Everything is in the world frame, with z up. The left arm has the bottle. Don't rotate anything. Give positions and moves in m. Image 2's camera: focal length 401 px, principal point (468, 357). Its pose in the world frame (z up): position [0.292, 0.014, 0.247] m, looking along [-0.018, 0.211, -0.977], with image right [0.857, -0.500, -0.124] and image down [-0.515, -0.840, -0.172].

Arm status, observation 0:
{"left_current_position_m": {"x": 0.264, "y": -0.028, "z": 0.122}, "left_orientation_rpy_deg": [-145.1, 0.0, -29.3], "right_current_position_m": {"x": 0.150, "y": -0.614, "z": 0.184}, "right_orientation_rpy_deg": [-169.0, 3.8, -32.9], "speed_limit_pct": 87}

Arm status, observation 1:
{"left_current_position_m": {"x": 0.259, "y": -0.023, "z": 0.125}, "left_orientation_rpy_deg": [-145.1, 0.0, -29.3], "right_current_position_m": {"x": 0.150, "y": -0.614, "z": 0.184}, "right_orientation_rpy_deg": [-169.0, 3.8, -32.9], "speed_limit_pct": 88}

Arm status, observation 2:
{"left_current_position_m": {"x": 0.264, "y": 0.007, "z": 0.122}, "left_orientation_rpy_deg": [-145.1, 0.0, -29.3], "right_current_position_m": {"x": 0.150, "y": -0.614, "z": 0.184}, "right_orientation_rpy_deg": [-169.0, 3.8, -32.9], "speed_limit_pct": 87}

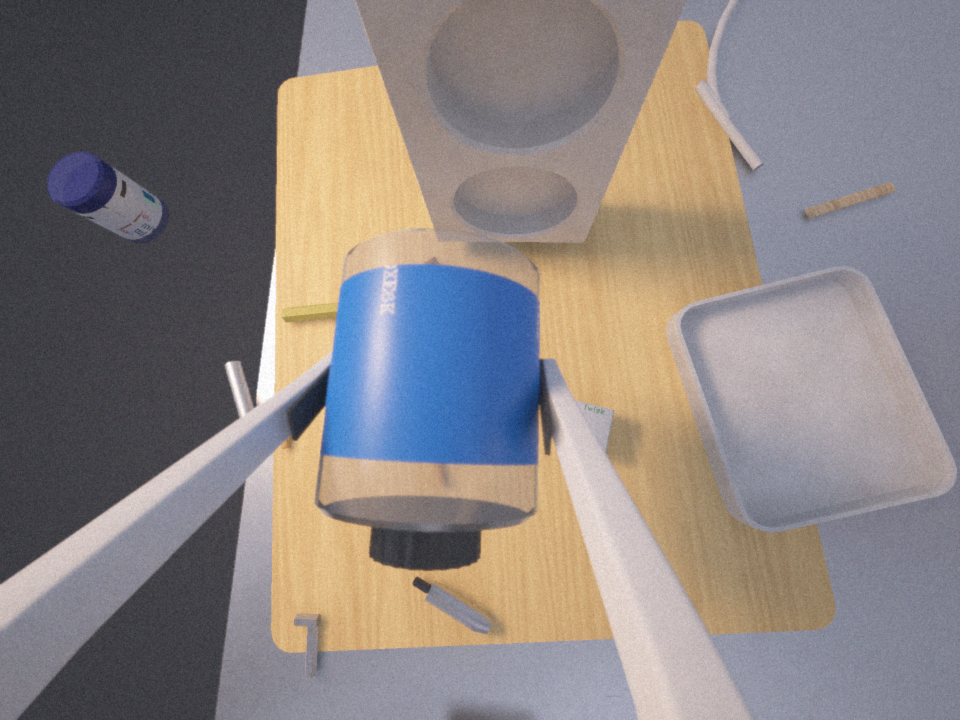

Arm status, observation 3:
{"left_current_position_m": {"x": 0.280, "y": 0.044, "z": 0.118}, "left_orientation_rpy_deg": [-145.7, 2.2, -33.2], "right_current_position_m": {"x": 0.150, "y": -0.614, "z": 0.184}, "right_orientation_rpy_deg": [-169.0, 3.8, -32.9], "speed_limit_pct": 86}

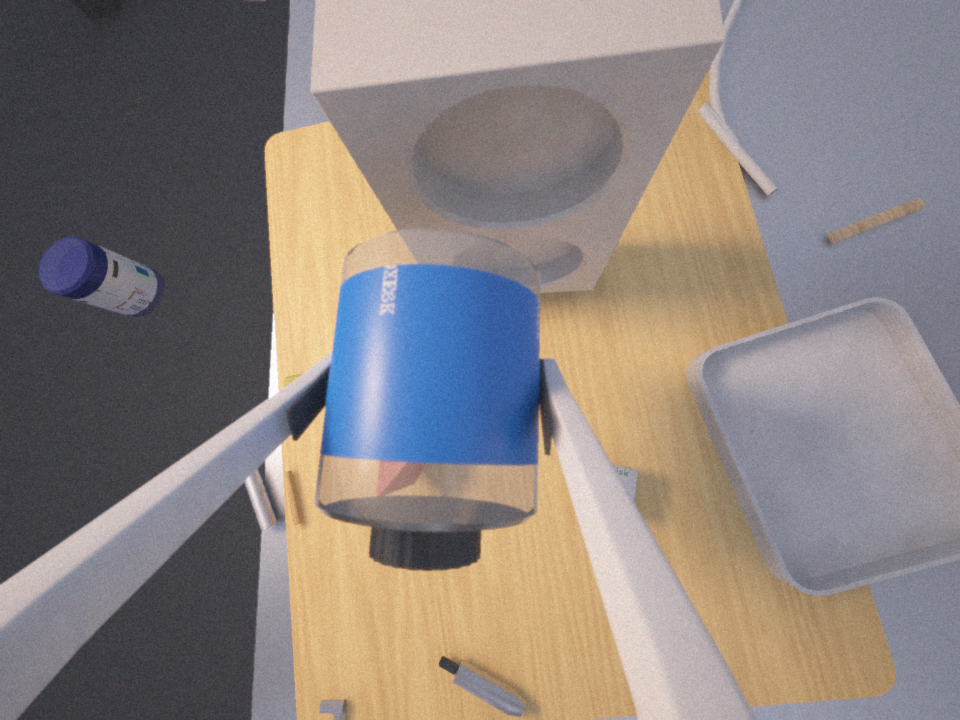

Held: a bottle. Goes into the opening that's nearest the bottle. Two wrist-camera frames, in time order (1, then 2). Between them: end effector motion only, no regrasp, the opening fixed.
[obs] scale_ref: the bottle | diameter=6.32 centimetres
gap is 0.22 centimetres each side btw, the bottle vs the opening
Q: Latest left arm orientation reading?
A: [-145.7, 2.2, -33.2]
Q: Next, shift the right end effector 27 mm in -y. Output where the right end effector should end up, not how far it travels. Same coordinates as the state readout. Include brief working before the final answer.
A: Now at {"x": 0.150, "y": -0.614, "z": 0.184}
Move by {"x": 0.000, "y": -0.027, "z": 0.000}
x: 0.150 + 0.000 = 0.150
y: -0.614 - 0.027 = -0.641
z: 0.184 + 0.000 = 0.184
So: {"x": 0.150, "y": -0.641, "z": 0.184}
